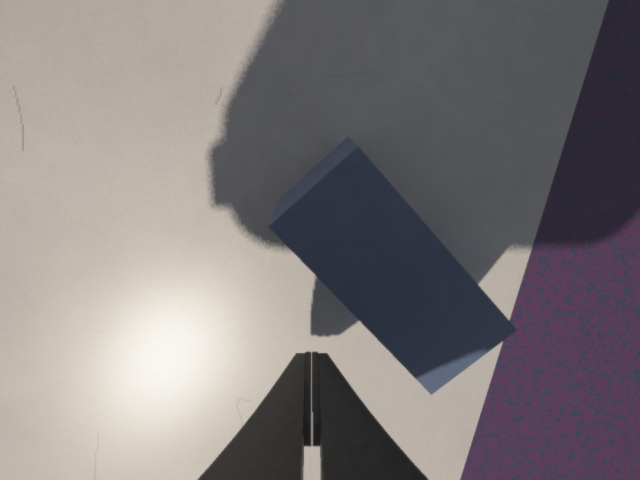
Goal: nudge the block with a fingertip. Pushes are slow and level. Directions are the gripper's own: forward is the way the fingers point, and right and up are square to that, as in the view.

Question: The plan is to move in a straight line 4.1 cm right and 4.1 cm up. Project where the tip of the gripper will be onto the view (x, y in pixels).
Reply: (460, 225)

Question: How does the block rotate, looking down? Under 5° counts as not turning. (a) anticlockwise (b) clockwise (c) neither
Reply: a

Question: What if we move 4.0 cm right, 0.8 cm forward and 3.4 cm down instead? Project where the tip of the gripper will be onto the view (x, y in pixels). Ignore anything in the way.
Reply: (433, 438)

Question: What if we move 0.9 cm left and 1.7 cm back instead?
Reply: (276, 396)
